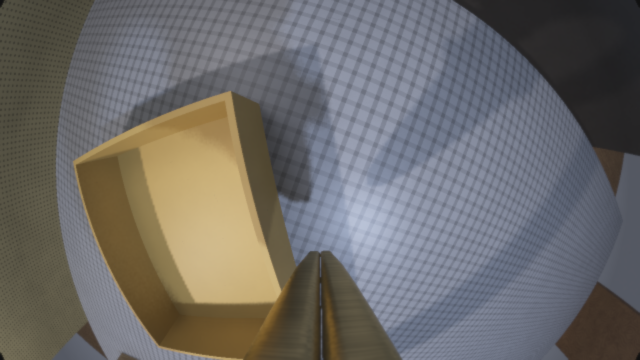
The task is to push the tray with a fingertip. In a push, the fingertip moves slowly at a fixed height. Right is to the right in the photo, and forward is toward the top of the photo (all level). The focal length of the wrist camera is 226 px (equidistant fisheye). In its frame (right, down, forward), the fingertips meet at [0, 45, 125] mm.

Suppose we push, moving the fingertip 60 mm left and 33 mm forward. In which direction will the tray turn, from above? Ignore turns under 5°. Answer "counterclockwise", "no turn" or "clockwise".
counterclockwise

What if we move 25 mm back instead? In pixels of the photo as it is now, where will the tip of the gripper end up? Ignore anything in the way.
[320, 290]

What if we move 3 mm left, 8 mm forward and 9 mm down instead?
[314, 239]

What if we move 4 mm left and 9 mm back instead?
[313, 271]

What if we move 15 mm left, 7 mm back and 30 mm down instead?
[298, 244]

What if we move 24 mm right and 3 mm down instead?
[359, 255]

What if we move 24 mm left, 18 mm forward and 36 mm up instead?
[261, 265]
